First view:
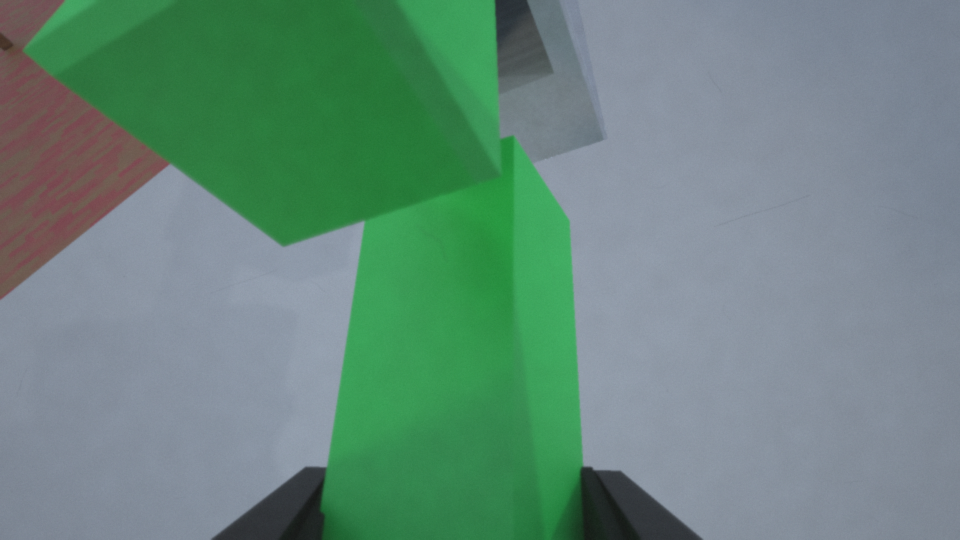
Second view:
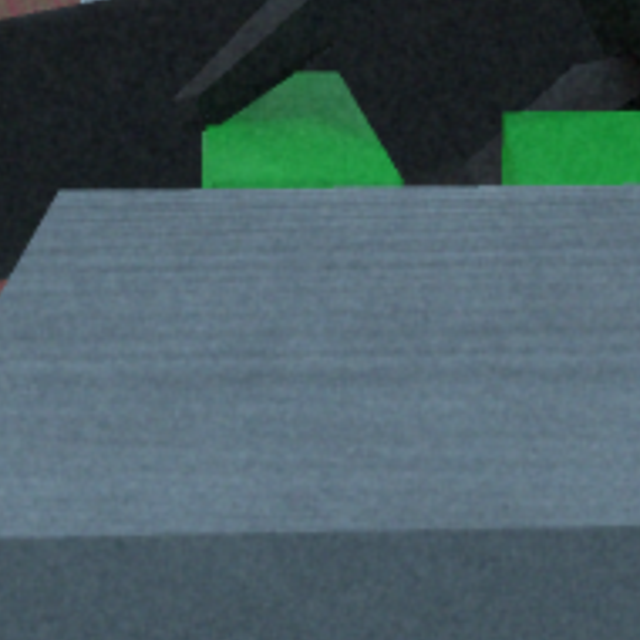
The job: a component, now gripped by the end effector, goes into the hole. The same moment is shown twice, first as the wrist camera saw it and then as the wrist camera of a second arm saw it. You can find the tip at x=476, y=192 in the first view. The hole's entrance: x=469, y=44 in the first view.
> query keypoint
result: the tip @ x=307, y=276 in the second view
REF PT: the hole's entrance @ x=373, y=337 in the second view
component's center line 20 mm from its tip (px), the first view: x=469, y=354
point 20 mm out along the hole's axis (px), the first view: x=467, y=149
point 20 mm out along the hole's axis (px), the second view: x=375, y=258
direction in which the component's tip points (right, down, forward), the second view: [0.15, 0.24, -0.96]
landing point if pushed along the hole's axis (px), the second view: x=297, y=360
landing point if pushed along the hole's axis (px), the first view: x=476, y=86
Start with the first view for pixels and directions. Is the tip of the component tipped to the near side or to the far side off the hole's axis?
near side
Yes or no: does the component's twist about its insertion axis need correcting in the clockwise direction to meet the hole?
Yes
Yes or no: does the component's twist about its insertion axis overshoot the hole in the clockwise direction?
No
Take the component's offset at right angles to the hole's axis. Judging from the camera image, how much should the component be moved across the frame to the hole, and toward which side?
1 mm toward the left
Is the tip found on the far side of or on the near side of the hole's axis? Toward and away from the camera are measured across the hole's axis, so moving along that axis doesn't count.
far side
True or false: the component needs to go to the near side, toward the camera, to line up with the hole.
True
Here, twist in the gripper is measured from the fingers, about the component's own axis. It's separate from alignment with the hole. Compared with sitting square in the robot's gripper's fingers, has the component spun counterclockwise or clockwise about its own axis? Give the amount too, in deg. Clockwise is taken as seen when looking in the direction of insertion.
29° counterclockwise
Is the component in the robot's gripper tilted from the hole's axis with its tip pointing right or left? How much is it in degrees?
2° right
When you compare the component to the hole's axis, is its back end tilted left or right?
left
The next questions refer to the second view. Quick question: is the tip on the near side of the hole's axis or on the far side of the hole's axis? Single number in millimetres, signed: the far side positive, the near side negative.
+2
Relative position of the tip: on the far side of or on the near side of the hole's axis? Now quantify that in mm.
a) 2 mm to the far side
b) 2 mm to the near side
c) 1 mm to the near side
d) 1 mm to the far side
a
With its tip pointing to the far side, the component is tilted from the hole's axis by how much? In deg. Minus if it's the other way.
-6
